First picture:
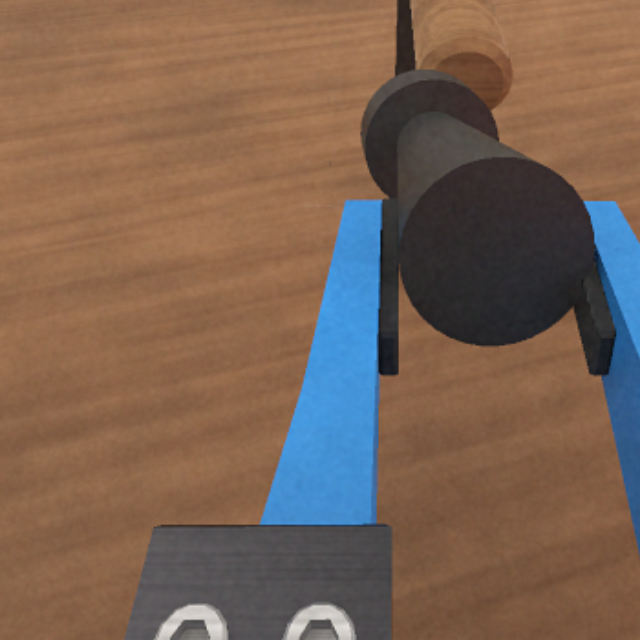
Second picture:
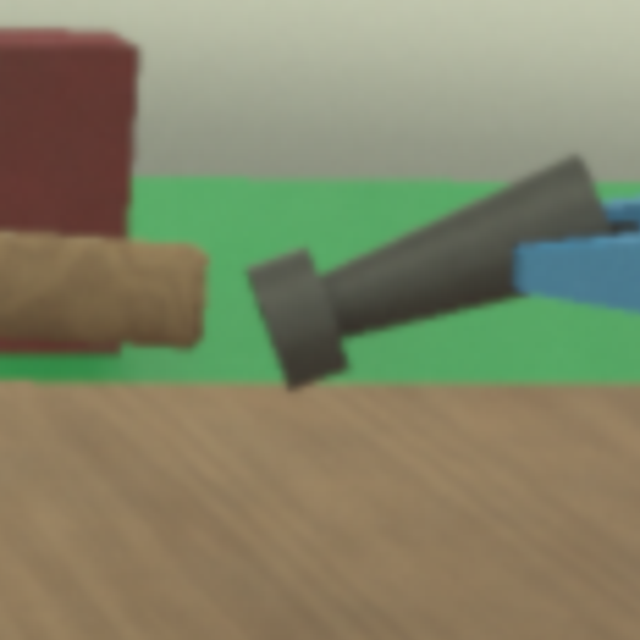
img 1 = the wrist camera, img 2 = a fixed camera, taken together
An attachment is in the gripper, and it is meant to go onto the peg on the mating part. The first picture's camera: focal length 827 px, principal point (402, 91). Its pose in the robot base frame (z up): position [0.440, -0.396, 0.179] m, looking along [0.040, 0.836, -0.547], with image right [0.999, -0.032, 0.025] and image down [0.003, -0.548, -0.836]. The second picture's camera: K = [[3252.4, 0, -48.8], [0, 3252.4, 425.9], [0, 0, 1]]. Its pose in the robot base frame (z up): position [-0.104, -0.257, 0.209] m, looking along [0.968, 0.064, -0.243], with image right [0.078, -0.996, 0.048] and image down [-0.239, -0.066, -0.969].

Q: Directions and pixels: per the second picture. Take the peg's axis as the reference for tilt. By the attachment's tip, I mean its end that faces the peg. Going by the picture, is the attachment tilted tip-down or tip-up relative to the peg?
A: tip-down
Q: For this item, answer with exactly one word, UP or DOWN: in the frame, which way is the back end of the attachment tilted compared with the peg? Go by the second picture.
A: UP
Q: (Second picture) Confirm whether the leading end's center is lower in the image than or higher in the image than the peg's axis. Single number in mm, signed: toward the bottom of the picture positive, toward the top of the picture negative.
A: 5
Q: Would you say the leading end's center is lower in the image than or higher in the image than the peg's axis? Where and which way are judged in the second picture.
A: Lower
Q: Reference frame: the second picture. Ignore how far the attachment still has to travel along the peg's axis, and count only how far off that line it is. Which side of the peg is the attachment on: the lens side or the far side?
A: the lens side
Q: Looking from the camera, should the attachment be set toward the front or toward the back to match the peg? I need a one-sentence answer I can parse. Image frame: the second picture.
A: It should be set toward the back.
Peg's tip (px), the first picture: (466, 84)
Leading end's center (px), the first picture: (423, 131)
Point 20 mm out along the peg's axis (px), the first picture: (477, 147)
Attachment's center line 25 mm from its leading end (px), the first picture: (446, 168)
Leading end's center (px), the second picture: (267, 330)
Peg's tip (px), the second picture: (205, 298)
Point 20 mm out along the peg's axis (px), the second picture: (320, 305)
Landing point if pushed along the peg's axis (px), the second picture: (204, 326)
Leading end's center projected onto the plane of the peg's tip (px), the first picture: (420, 98)
